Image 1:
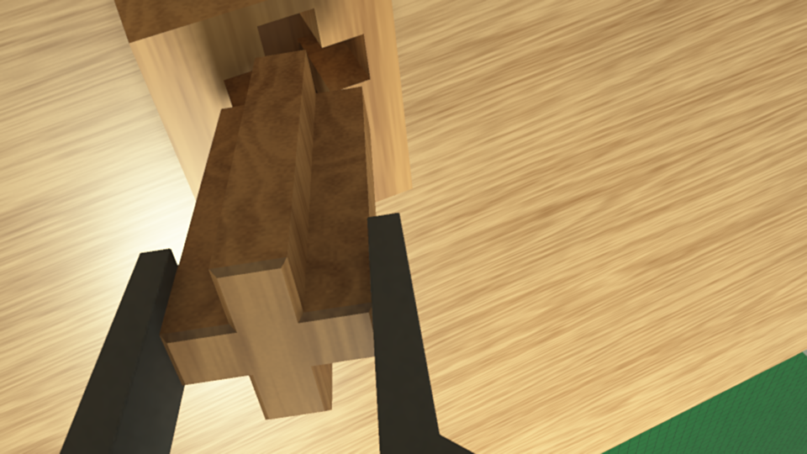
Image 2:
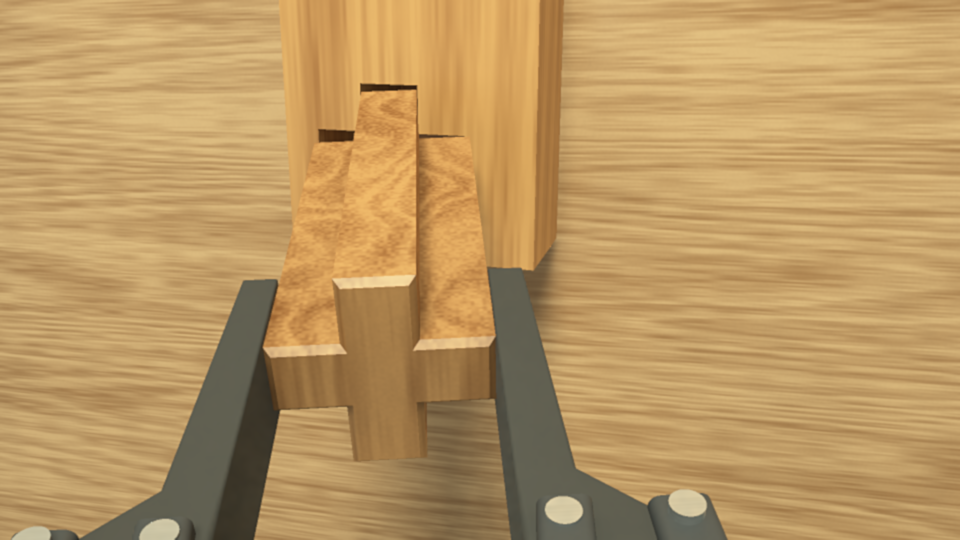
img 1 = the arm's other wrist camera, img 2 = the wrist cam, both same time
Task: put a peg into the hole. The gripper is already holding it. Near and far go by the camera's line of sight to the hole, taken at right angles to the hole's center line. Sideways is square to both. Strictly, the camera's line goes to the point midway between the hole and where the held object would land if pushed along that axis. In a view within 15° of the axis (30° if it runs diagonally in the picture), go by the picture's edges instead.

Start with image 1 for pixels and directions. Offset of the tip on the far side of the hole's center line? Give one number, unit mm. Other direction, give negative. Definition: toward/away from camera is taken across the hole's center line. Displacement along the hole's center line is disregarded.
1
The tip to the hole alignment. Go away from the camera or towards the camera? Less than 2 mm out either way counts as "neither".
neither
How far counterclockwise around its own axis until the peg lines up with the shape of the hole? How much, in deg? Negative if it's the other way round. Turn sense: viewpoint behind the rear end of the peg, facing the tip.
0
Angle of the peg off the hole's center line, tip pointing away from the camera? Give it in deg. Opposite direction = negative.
17
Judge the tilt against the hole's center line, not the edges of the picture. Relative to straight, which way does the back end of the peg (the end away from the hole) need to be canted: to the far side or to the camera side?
Far side
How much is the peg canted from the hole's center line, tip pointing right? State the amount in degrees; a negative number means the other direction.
15
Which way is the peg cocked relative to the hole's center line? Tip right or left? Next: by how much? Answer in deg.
15 deg right
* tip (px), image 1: (297, 117)
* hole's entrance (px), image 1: (300, 79)
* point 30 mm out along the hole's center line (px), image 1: (338, 143)
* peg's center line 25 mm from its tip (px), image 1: (292, 164)
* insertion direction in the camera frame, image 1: [-0.40, -0.66, 0.63]
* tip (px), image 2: (394, 162)
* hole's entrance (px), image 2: (390, 162)
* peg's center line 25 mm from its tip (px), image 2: (391, 207)
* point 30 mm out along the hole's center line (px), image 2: (345, 185)
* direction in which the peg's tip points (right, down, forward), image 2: [-0.06, -0.51, 0.86]
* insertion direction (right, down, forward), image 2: [0.26, -0.29, 0.92]
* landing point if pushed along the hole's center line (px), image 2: (410, 154)
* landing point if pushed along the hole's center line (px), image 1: (283, 93)
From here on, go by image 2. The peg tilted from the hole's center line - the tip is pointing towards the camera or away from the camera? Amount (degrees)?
10 deg away
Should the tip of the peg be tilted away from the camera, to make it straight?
No
